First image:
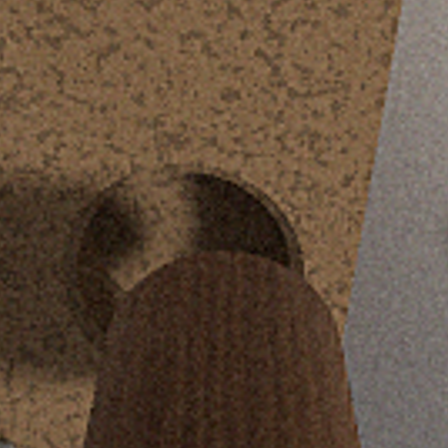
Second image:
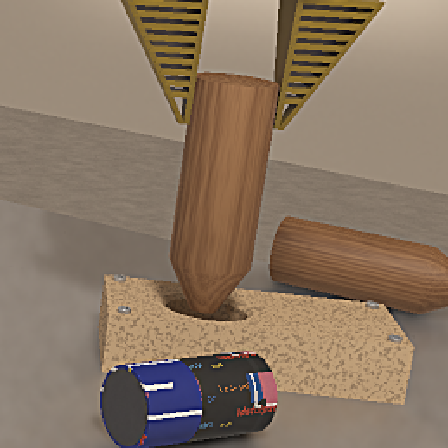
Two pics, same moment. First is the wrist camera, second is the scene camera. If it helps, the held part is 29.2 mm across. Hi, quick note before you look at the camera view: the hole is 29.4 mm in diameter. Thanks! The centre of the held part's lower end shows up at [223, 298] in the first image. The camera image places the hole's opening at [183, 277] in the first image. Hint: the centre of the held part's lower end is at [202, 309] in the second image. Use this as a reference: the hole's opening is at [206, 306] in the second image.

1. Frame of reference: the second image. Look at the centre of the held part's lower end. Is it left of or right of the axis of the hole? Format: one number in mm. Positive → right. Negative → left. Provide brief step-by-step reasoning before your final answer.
Leading end at [202, 309], hole at [206, 306]
Gap along the axis ≈ 0.6 mm
Pushed straight in, it lands at [202, 310]
Its miss has a component of 3.8 px left
Scale that way ≈ 2.83 px/mm
Offset = 3.8 / 2.83 = 1.3 mm
=> -1.3

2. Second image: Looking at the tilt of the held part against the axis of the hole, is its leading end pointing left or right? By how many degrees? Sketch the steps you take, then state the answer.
Leading end at [202, 309]
50 mm back along its center line: [223, 171]
If it were straight, that would be at [222, 171]
The difference has a component of 0.8 px right
At about 2.92 px/mm, that's 0.8 / 2.92 = 0.3 mm
Its back end leans asin(0.3 / 50) = 0° that way
=> 0°

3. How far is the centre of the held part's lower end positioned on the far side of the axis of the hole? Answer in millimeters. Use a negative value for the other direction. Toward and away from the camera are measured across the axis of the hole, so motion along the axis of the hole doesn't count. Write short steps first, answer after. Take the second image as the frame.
The second image: leading end at [202, 309], hole at [206, 306]
The first image: leading end at [223, 298], hole at [183, 277]
Let g be the gap along the axis, d the offset away from the second image's camera, and s the offset to the right in the second image
s ≈ -1.4 mm
In the second image it looks -1.1 mm out along the axis: 0.96 g + 0.28 d = -1.1
In the first image it looks 5.7 mm across the axis (right is positive): -0.99 d + 0.17 s = 5.7
Solving: g = 0.6 mm, d = -6.0 mm
=> -6.0

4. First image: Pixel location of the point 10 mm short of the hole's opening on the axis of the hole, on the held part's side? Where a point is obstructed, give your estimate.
[180, 310]

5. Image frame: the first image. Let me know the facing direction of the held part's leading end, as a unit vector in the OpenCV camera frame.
[0.02, -0.36, 0.93]

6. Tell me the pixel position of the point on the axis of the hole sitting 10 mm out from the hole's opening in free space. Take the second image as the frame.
[210, 280]

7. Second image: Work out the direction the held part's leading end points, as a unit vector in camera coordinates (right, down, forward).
[-0.10, 0.96, 0.27]

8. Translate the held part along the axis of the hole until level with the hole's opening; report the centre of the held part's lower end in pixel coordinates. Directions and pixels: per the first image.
[223, 296]
